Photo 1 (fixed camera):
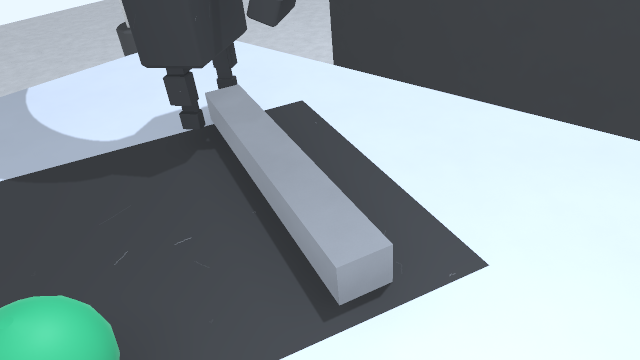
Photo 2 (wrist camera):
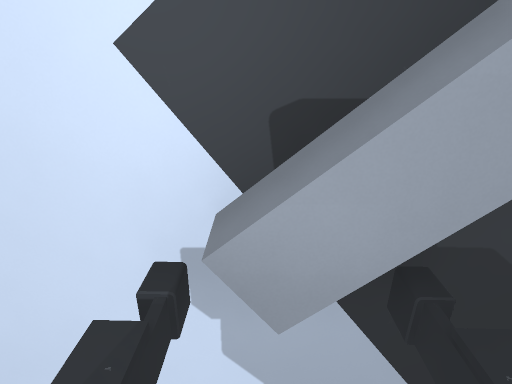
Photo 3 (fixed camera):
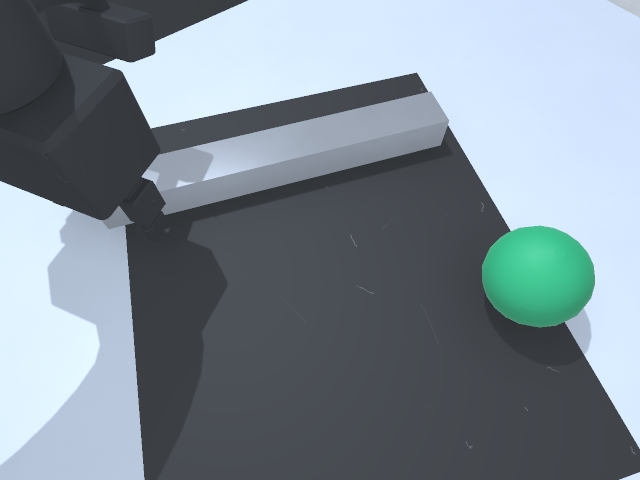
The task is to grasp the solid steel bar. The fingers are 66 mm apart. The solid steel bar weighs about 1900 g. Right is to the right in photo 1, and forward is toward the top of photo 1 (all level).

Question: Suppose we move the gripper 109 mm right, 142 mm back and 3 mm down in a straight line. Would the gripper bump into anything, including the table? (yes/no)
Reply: yes
